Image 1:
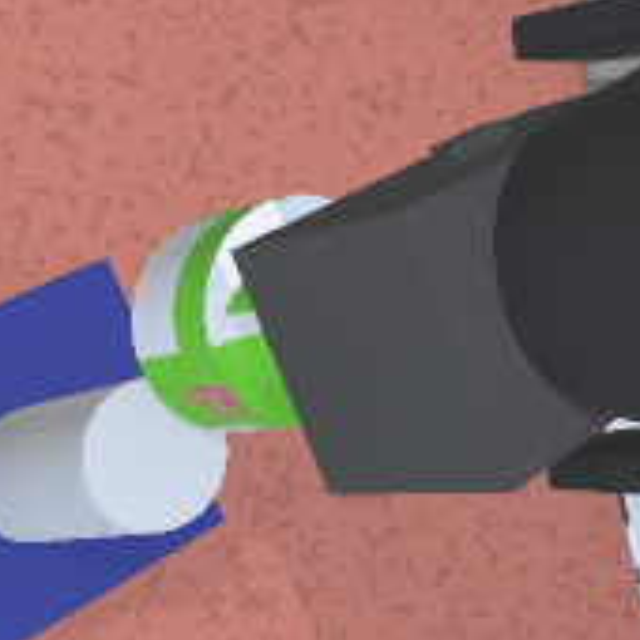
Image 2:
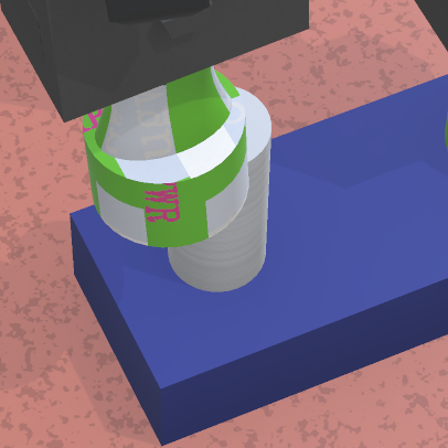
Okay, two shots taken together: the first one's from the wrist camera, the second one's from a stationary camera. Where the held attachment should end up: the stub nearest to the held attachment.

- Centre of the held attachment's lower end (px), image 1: (231, 321)
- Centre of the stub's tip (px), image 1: (156, 453)
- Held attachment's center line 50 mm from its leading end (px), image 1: (507, 275)
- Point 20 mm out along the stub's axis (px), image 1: (240, 439)
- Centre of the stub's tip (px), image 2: (218, 126)
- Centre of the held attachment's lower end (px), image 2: (170, 185)
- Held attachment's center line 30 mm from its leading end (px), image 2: (157, 59)
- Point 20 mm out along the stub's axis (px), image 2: (220, 48)
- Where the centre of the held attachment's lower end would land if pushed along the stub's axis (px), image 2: (170, 198)
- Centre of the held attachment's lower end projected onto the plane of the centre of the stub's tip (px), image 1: (218, 325)
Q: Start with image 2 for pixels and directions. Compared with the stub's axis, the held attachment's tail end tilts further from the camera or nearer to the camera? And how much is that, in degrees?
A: Further, 3°
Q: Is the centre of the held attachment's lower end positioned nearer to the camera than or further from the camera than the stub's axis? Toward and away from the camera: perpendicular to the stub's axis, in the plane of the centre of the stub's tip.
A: Nearer
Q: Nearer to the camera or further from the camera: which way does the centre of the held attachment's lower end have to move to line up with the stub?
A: Further
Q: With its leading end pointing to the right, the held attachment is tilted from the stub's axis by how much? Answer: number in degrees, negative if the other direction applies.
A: 3
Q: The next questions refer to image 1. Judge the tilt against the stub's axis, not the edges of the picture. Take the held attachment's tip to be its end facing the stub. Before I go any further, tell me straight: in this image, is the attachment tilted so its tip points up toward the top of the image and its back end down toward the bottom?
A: Yes
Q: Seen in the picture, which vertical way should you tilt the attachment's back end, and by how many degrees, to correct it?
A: Up, 3°
